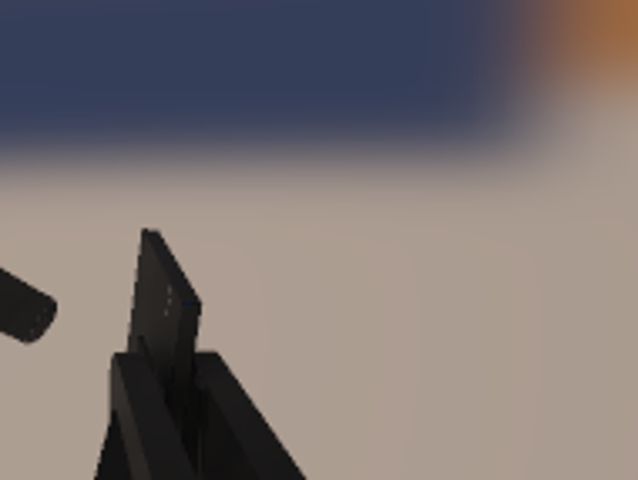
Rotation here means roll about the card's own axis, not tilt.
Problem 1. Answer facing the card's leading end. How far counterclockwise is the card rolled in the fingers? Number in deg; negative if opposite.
6.2

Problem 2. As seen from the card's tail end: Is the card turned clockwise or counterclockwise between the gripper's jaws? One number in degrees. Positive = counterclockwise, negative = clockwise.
-6.2

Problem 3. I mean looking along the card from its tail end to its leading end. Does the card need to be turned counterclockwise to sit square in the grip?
Yes
